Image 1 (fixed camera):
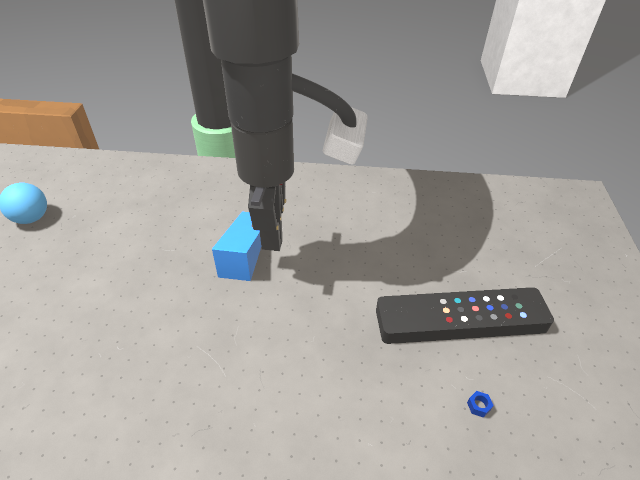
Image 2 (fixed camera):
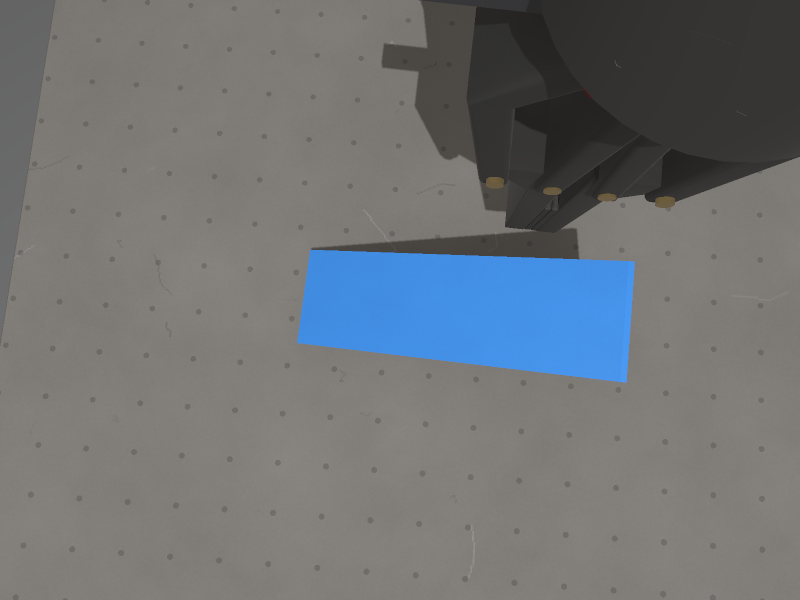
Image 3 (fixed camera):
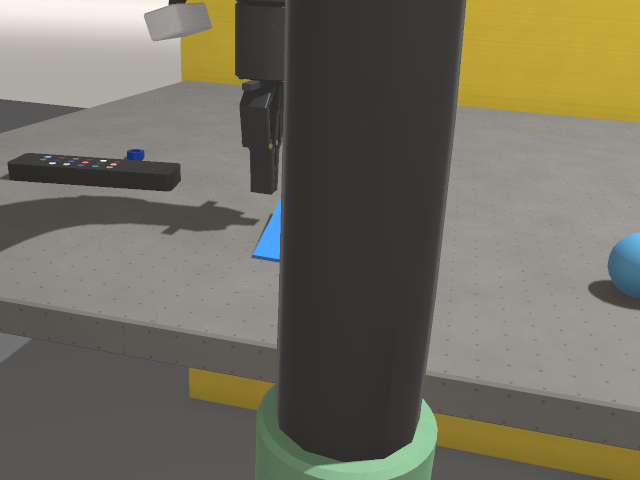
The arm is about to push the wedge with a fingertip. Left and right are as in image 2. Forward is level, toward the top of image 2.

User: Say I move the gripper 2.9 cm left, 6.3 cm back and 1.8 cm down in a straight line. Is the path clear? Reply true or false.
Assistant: false
